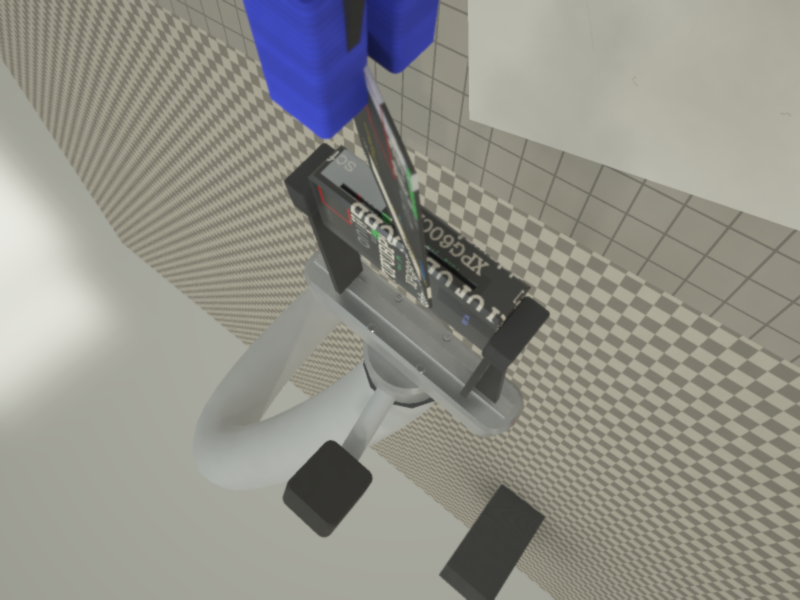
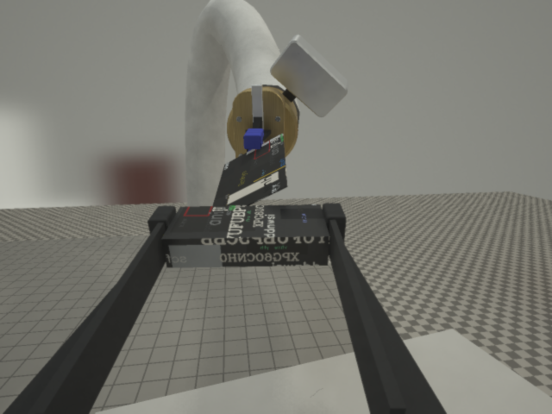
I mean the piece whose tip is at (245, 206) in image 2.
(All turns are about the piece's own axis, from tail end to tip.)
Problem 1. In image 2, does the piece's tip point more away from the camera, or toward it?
toward

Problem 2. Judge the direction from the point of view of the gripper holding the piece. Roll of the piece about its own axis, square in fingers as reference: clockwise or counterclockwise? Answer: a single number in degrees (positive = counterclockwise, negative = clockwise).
-28

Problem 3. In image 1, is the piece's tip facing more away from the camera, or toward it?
away

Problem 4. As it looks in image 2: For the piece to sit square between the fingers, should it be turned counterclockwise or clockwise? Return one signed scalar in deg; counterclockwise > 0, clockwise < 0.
-28

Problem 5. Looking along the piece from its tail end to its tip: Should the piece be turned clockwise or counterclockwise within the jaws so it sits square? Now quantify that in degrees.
counterclockwise, 28°

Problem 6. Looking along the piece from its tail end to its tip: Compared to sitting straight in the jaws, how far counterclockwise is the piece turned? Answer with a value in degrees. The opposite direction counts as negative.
-28
